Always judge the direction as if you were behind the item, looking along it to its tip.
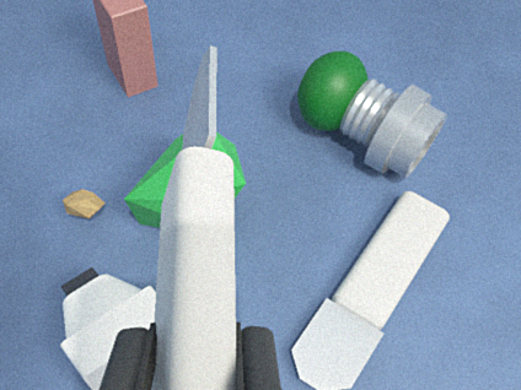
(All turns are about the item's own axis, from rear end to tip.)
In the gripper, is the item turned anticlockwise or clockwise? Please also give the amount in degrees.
16° clockwise
